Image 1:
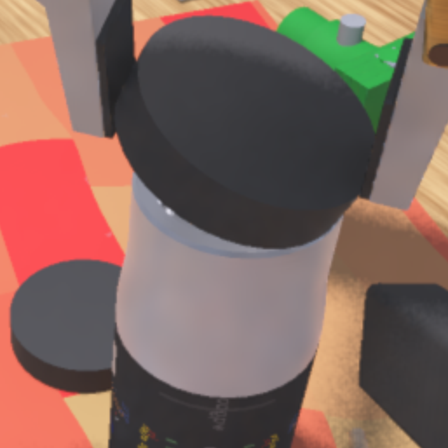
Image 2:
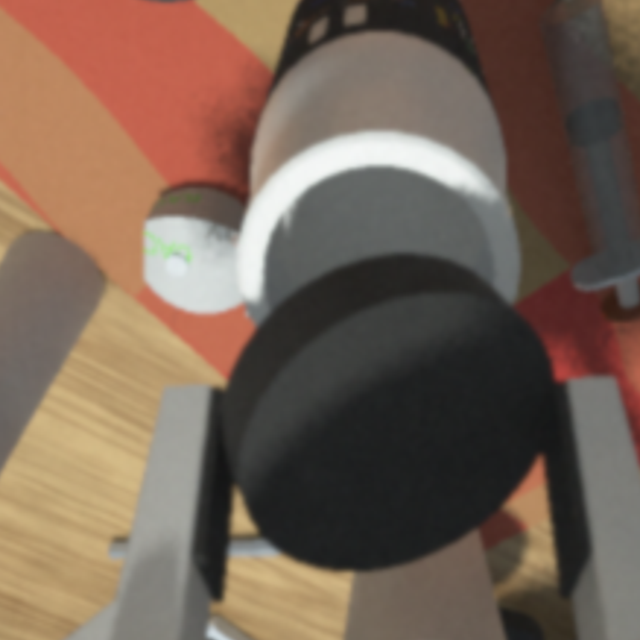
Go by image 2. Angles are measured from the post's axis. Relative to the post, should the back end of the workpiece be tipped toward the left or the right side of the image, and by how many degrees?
Toward the left side, 21 degrees
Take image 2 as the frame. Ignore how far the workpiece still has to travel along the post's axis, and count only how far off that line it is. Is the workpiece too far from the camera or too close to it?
Too far from the camera, by 12 mm.
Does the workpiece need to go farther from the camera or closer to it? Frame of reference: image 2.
Closer to the camera, by 12 mm.
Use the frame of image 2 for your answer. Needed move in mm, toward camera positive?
12 mm
